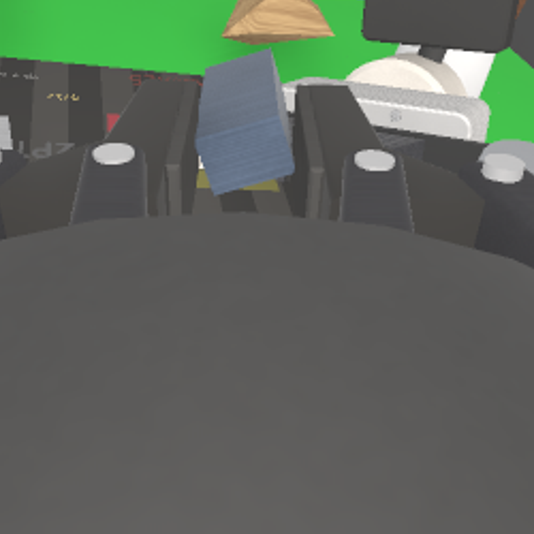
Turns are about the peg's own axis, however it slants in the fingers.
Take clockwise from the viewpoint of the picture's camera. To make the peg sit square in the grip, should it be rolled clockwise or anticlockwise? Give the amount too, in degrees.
19 degrees clockwise
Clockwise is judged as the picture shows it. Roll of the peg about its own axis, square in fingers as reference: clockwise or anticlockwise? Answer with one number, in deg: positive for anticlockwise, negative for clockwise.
19
